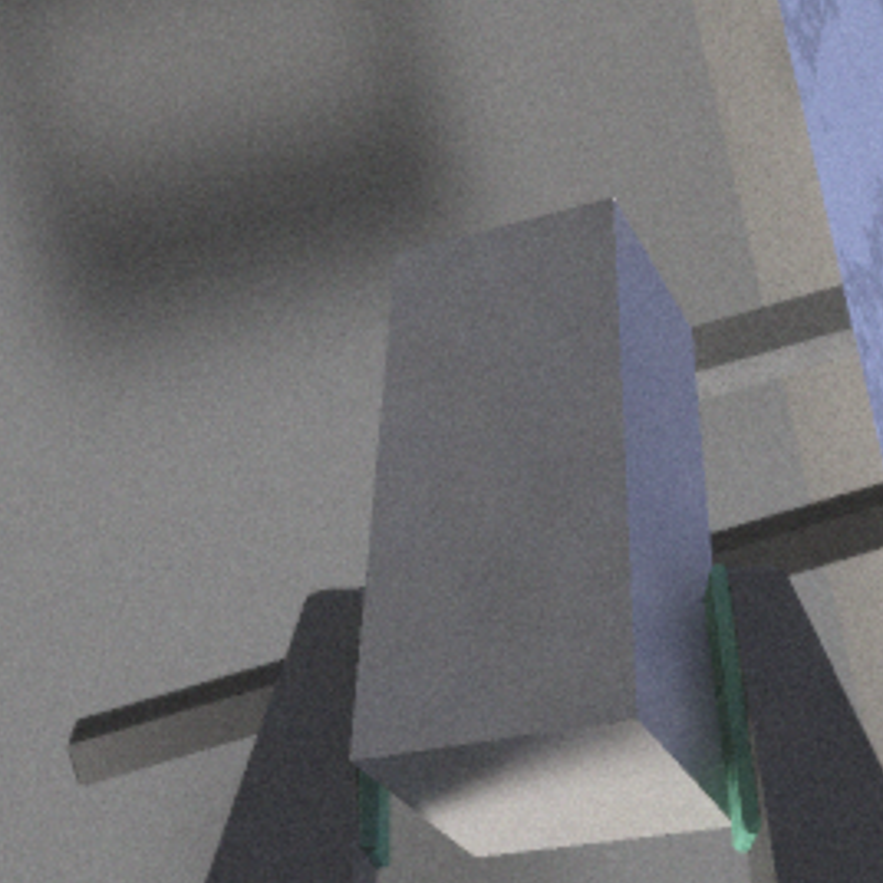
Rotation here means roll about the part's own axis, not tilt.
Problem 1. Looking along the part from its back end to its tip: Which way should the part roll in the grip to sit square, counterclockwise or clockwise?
clockwise
